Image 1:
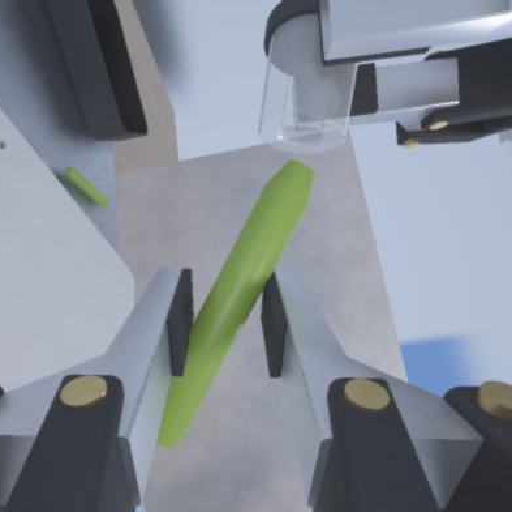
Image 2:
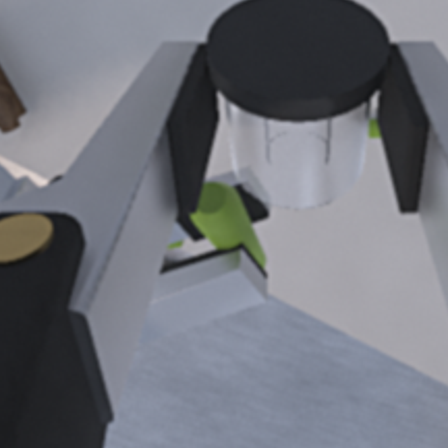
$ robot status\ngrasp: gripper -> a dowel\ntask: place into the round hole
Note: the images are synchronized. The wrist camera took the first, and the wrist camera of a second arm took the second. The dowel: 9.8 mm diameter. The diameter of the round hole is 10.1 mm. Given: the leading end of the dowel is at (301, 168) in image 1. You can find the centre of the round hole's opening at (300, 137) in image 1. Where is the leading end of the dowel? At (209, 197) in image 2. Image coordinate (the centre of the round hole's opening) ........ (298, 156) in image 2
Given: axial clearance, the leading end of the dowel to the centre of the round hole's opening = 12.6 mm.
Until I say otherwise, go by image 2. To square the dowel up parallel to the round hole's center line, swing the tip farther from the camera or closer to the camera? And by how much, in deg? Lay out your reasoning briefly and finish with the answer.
Tip at (209, 197)
30 mm back along its center line: (232, 234)
If it were straight, that would be at (225, 280)
The difference has a component of 40.1 px farther from the camera
At about 3.97 px/mm, that's 40.1 / 3.97 = 10.1 mm
Its back end leans asin(10.1 / 30) = 20° that way, so its tip points closer to the camera
Answer: farther, 20°
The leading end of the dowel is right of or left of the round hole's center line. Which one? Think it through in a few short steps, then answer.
Tip at (209, 197), round hole at (298, 156)
Gap along the axis ≈ 12.6 mm
Pushed straight in, it lands at (201, 151)
Its miss has a component of 96.1 px left
Scale that way ≈ 6.16 px/mm
Offset = 96.1 / 6.16 = 15.6 mm
Answer: left
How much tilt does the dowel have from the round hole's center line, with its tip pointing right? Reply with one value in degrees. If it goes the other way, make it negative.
-4
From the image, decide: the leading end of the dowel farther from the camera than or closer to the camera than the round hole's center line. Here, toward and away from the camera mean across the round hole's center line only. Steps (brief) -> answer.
Image 2: tip at (209, 197), round hole at (298, 156)
Image 1: tip at (301, 168), round hole at (300, 137)
Let g be the gap along the axis, d the offset away from image 2's camera, and s the offset to the right in image 2
s ≈ -15.6 mm
In image 2 it looks 7.4 mm out along the axis: 0.65 g - 0.75 d - 0.1 s = 7.4
In image 1 it looks 1.0 mm across the axis (right is positive): -0.96 d - 0.27 s = 1.0
Solving: g = 12.8 mm, d = 3.3 mm
Answer: farther
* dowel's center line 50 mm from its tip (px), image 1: (188, 380)
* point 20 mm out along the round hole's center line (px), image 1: (288, 220)
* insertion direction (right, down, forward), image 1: [0.14, -0.99, -0.10]
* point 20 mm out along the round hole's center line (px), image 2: (298, 225)
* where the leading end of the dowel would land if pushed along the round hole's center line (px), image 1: (311, 103)
